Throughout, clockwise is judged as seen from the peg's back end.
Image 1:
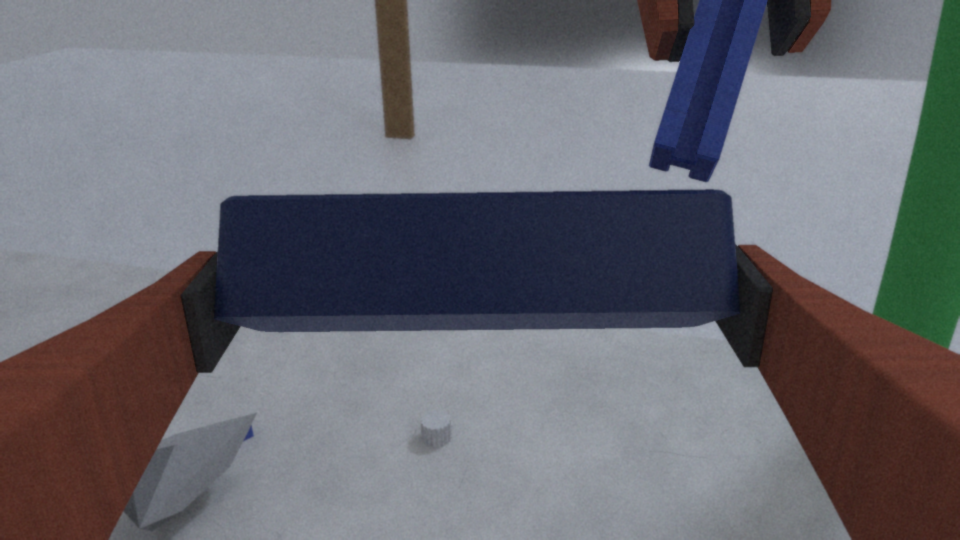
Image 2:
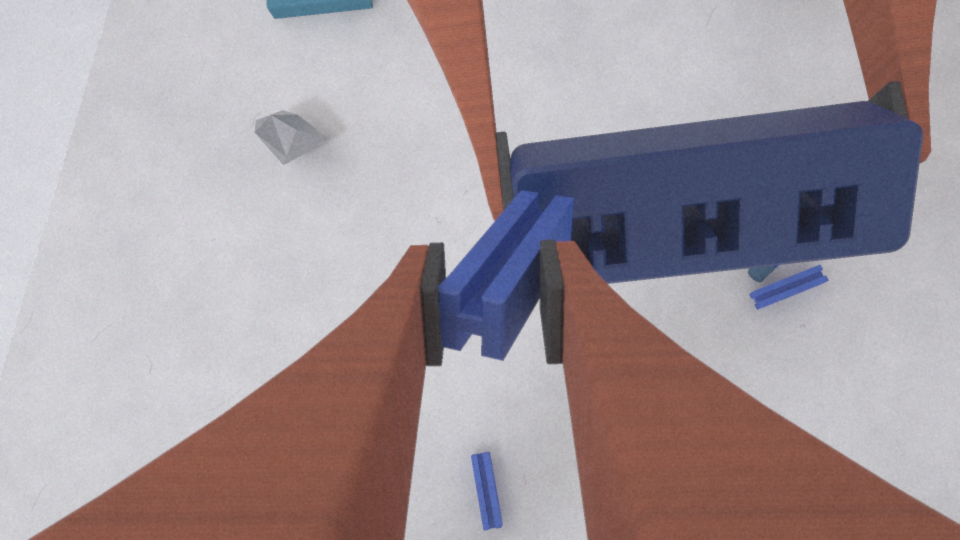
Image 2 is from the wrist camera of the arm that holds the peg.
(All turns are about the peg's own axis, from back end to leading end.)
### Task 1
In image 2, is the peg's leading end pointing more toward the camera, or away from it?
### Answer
away
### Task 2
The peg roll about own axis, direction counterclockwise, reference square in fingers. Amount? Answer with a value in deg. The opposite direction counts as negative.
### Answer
-2
